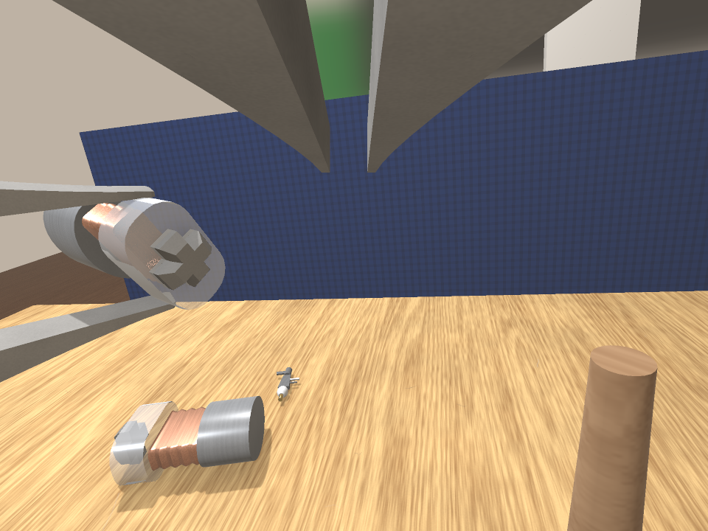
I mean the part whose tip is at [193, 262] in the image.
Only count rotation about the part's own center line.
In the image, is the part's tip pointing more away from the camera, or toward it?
toward
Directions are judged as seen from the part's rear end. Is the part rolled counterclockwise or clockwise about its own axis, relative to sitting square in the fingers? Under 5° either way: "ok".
clockwise
